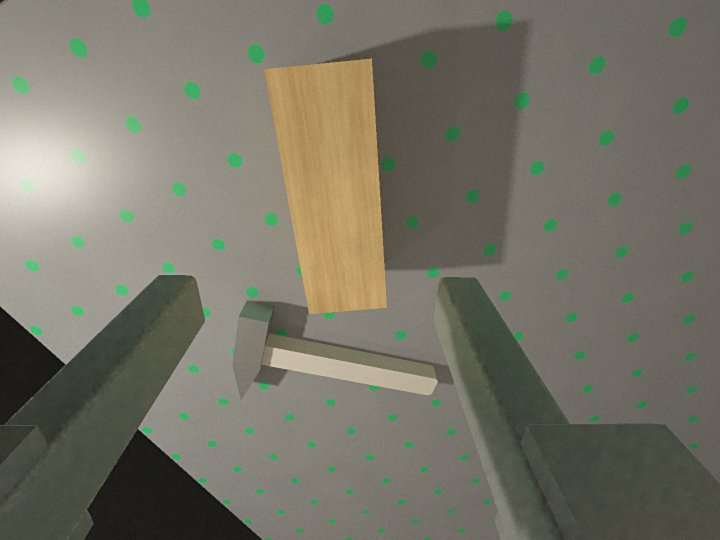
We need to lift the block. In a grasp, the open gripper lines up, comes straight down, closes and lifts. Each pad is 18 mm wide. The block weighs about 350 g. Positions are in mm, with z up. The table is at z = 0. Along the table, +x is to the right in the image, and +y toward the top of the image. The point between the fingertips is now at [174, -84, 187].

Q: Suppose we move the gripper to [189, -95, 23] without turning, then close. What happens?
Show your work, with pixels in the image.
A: Open fingertips: [309, 192] and [408, 193]
Their height above the table: 23 mm
Way in: a finger hits the block at [299, 198].
Answer: A finger hits the block on the way in.
